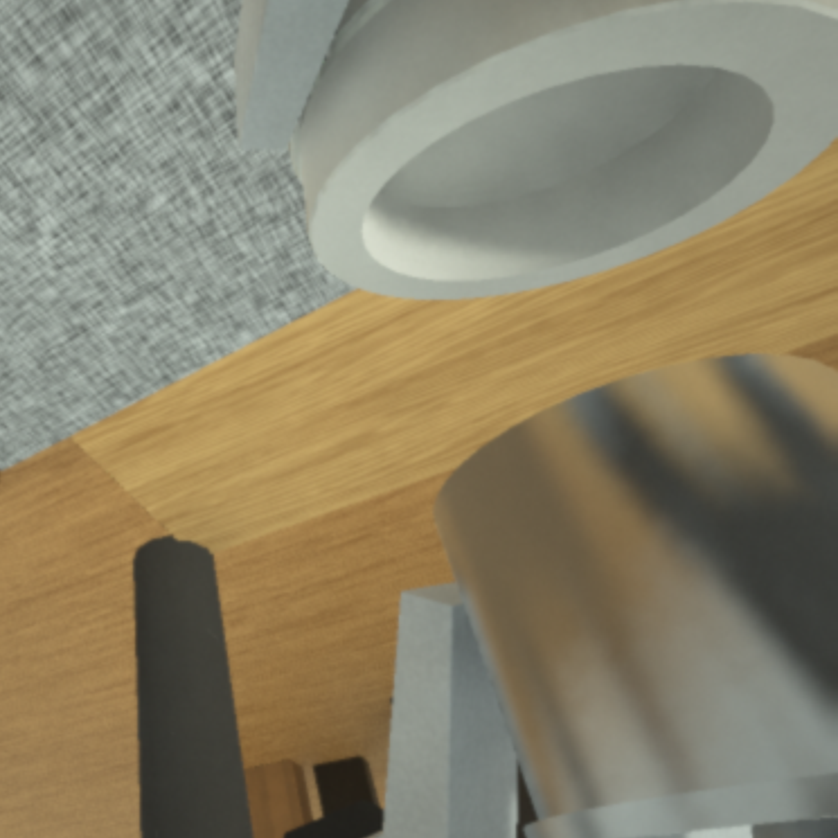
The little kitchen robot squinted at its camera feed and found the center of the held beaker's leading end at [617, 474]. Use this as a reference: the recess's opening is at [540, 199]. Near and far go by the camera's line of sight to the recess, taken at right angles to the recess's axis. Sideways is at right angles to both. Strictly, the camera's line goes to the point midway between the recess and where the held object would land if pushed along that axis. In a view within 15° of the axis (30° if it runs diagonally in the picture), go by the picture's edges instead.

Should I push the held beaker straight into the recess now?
No. Swing the held beaker's back end 15° left and 16° to the far side, pivoting on its leading end. Move the held beaker 1.3 mm left and 3.5 mm to the near side. Then guide it straight in.
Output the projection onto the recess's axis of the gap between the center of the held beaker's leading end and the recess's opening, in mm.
34.0 mm
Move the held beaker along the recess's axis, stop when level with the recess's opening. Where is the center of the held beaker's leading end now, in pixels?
[554, 209]
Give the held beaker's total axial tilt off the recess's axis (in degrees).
22°
